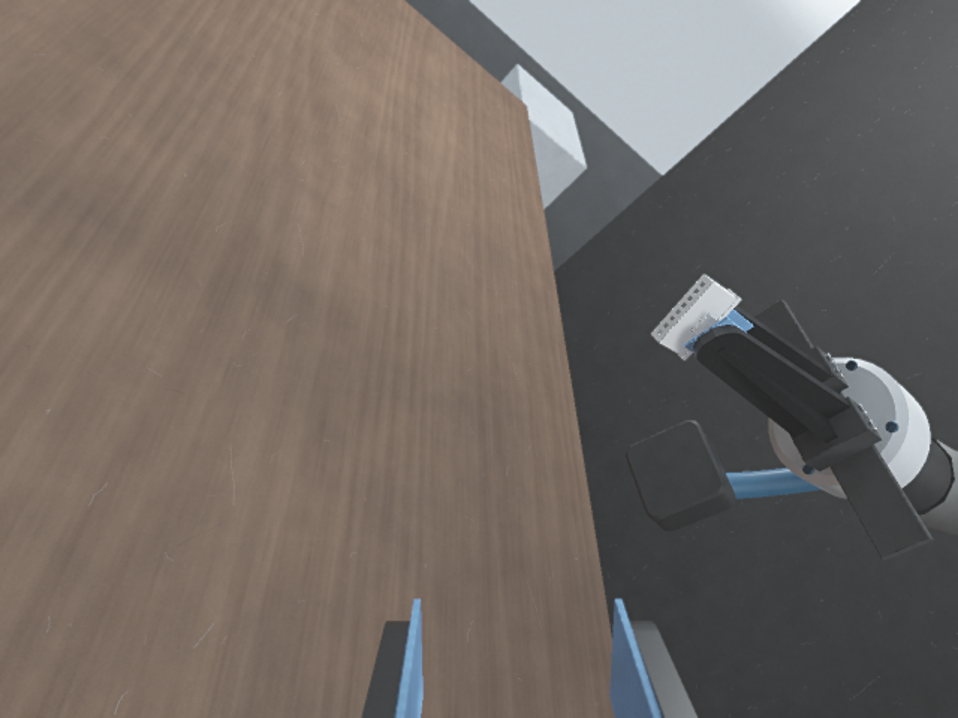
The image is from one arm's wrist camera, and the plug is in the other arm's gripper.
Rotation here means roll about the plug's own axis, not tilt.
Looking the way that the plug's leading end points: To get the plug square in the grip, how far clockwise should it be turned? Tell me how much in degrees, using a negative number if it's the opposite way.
-16
